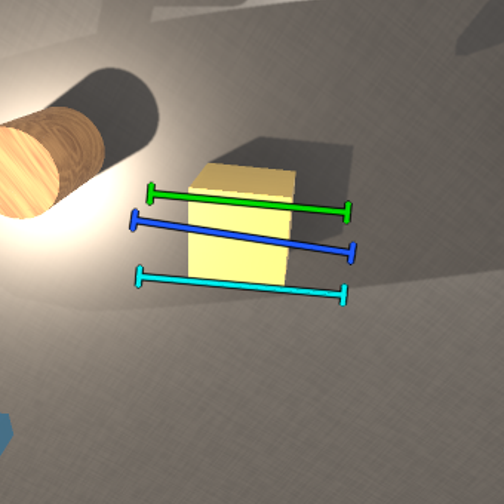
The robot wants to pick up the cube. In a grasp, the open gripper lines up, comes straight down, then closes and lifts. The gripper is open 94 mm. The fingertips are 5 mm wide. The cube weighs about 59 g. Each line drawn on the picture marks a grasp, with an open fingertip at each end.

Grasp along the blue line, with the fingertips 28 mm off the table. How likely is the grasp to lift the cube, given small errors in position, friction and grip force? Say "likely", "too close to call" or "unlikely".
likely
